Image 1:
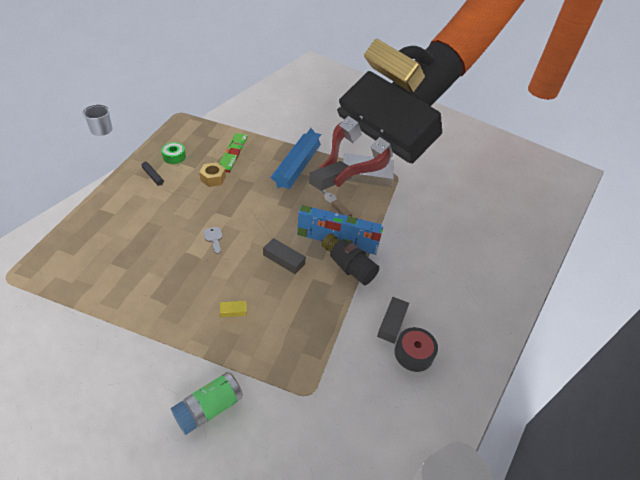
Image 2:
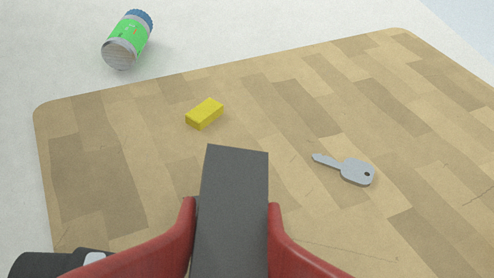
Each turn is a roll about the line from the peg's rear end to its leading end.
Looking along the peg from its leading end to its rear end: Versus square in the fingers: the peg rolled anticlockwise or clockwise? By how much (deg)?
7° anticlockwise
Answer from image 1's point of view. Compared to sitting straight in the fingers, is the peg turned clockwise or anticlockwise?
Anticlockwise
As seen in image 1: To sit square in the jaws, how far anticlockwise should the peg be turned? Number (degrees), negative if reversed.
-7
